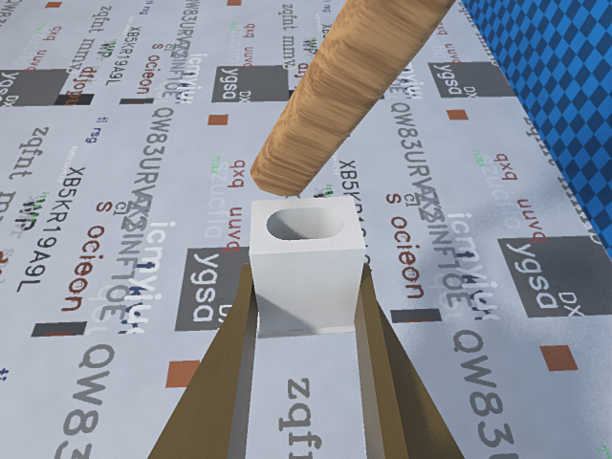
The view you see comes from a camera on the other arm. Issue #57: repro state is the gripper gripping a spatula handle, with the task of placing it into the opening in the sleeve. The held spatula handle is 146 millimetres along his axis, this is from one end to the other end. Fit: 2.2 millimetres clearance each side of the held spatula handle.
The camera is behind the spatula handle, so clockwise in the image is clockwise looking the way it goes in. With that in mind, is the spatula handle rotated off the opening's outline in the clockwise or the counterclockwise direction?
It's rotated off in the clockwise direction.
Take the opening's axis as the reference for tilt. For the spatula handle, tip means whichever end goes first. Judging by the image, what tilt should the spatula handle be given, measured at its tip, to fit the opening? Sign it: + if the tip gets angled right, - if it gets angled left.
26°
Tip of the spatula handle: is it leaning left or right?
Left.
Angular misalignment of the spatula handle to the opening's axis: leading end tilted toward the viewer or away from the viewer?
Away
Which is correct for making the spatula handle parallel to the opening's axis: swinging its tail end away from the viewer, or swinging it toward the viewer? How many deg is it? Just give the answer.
17 degrees away
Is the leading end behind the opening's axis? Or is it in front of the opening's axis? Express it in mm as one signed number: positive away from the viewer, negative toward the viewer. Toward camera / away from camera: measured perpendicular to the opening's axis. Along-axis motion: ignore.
13.0
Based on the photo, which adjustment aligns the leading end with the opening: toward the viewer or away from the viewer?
Toward
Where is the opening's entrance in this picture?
x=305, y=223
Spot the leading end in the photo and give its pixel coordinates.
x=272, y=186
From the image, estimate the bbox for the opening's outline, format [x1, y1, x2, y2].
[266, 207, 343, 240]
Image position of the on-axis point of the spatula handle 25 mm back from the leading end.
x=313, y=128
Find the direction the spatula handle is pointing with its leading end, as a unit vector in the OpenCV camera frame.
[-0.45, 0.45, 0.77]
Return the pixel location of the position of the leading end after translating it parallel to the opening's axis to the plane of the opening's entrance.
x=272, y=193
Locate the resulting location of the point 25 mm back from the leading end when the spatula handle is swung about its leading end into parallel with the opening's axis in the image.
x=265, y=102
